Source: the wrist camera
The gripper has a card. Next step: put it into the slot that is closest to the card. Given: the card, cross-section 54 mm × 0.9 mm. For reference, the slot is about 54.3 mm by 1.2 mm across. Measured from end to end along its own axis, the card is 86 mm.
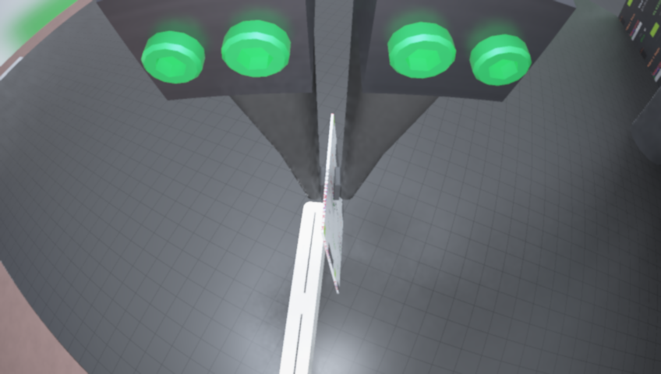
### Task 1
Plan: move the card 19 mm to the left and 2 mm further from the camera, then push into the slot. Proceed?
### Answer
Not yet. Swing the card's tail end 4° to the right, pivoting on its lower end. Then make that move, and push it straight in.
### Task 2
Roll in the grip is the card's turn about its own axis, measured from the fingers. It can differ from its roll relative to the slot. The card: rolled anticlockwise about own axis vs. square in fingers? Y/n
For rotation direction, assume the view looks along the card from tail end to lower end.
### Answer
No
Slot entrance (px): [310, 250]
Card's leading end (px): [340, 249]
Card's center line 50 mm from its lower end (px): [334, 210]
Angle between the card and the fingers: 16°
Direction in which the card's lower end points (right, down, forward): [0.09, 0.53, 0.84]
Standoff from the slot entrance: 4 mm
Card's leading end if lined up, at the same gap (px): [309, 248]
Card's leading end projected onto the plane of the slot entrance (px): [340, 252]
